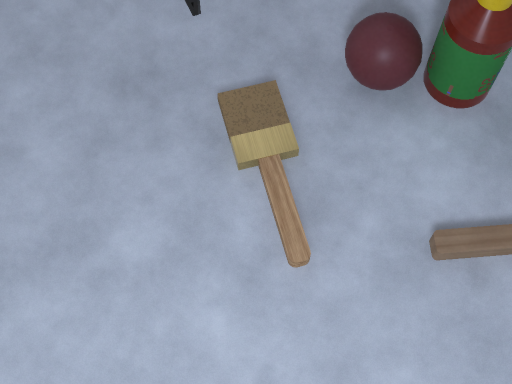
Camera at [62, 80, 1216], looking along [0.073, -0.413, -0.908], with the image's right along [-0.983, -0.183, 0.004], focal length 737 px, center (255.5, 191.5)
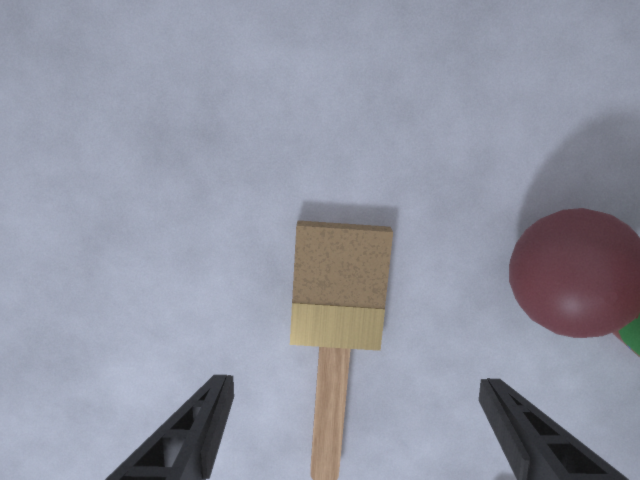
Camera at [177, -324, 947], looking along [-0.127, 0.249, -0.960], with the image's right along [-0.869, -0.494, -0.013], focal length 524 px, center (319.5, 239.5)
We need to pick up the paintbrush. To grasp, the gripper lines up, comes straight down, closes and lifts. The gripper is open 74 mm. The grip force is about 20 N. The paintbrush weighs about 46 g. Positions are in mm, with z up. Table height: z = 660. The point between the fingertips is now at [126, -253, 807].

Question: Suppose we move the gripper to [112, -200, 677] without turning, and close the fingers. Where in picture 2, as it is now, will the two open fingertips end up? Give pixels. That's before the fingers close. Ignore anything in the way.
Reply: [253, 343] and [384, 345]

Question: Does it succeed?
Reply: No.

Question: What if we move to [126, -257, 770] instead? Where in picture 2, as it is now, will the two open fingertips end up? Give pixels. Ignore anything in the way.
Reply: [256, 322] and [457, 324]

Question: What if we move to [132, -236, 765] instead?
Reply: [219, 351] and [411, 354]
